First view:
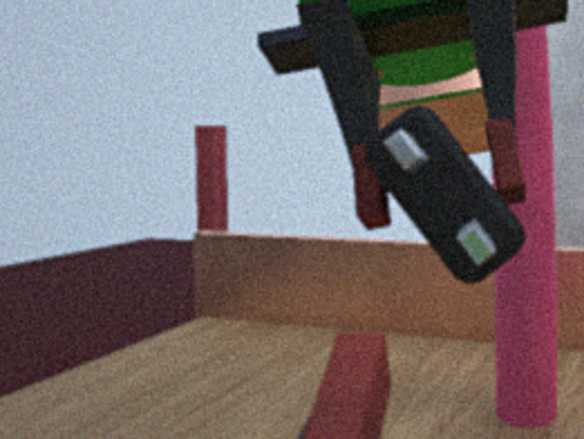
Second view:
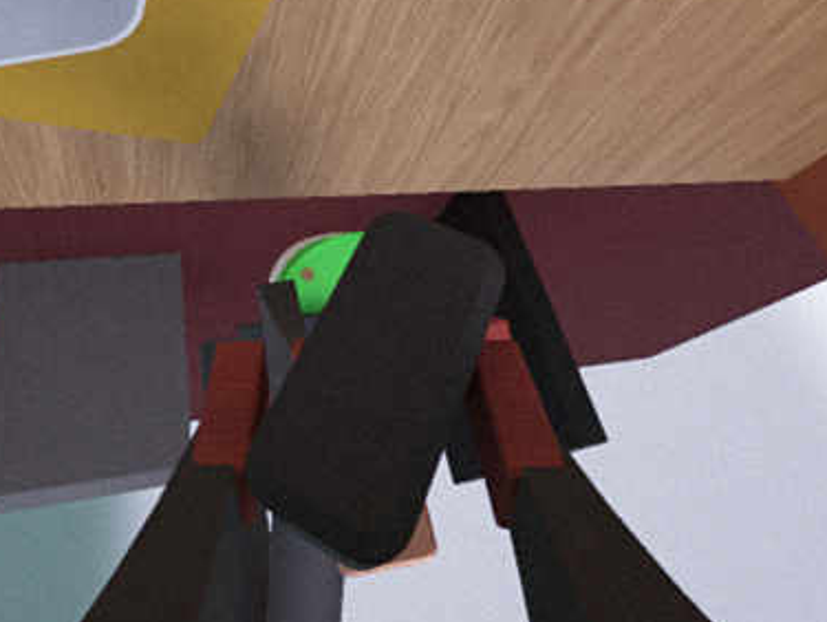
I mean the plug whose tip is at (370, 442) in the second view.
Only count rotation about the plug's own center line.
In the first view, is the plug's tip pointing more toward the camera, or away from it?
toward
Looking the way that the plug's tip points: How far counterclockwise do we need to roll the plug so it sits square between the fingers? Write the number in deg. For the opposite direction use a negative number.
27
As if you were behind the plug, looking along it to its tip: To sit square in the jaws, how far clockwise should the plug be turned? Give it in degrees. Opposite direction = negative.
-27
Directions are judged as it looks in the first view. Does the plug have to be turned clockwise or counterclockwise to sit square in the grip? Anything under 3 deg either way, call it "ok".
clockwise
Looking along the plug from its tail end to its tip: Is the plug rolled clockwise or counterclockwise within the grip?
clockwise
